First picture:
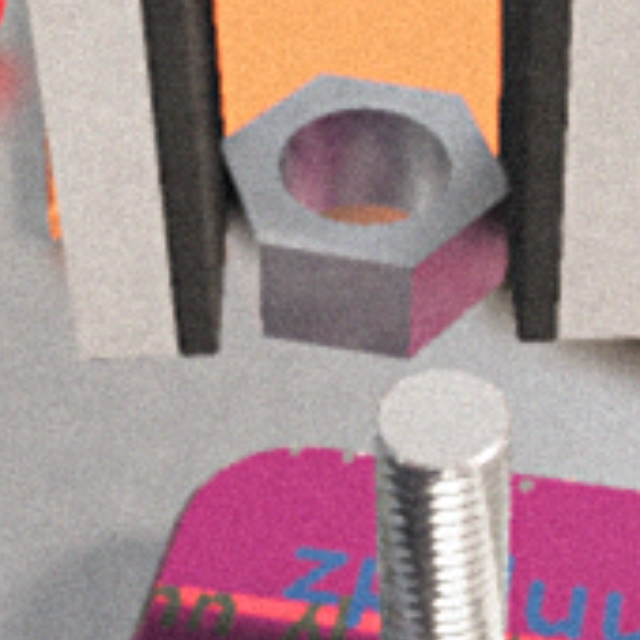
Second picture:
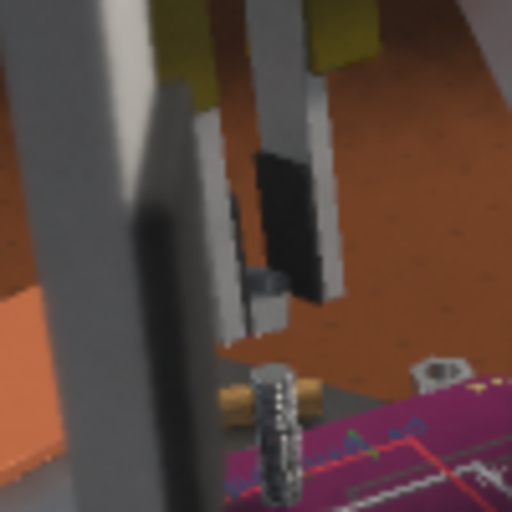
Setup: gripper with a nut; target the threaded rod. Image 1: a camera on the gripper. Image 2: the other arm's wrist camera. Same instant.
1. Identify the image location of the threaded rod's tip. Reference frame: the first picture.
(442, 416)
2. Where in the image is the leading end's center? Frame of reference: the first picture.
(362, 261)
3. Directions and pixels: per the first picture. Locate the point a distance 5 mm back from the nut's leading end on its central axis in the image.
(364, 191)
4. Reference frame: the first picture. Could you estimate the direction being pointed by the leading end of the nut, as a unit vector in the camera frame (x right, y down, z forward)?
[-0.07, 0.75, 0.66]
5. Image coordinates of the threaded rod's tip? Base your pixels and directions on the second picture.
(272, 373)
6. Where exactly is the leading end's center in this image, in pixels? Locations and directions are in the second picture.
(252, 318)
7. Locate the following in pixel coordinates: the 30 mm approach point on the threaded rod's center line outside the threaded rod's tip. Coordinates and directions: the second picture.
(259, 222)
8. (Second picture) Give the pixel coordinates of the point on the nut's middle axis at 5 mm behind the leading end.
(252, 292)
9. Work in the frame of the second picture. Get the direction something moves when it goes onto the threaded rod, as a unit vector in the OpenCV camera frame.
[0.00, 0.87, 0.50]
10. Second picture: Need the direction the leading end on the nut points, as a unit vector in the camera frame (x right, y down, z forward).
[-0.06, 0.86, 0.50]
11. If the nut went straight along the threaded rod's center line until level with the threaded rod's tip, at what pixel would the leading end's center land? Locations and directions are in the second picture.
(258, 383)
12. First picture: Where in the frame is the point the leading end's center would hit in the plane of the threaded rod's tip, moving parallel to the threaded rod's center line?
(368, 437)
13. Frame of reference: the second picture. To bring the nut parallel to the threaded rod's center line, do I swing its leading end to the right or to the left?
right
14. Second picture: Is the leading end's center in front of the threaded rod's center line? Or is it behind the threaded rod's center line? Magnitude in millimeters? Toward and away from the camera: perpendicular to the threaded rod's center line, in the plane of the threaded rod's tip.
3.5 mm in front
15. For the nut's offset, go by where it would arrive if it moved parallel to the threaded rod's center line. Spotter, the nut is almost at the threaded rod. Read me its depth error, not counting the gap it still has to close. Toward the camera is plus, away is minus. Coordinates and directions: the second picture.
+3.5 mm
